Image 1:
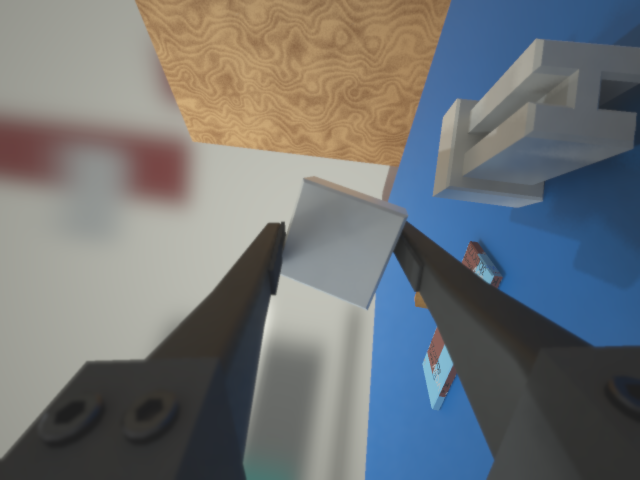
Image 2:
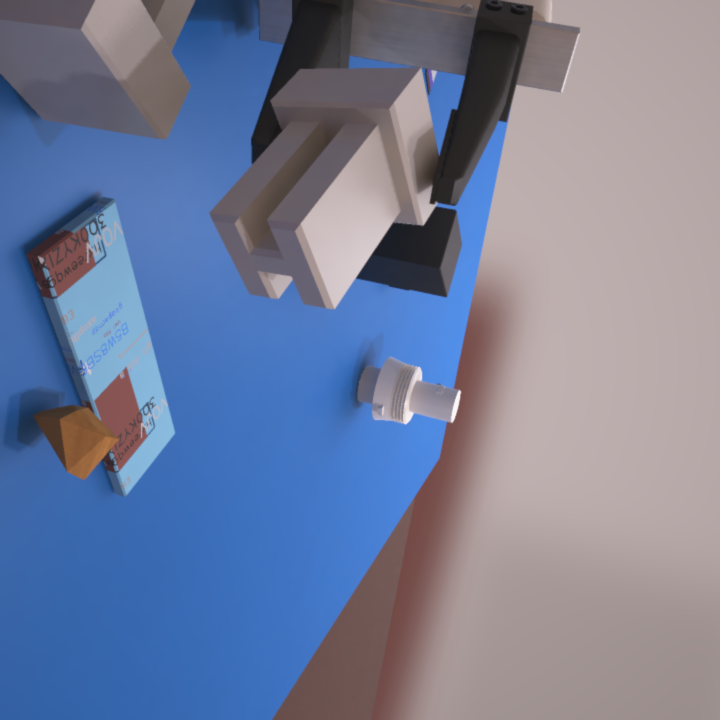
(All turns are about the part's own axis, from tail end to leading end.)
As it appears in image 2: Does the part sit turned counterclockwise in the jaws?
yes
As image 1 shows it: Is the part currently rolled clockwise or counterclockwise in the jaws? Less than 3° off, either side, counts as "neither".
clockwise
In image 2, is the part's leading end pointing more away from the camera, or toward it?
toward
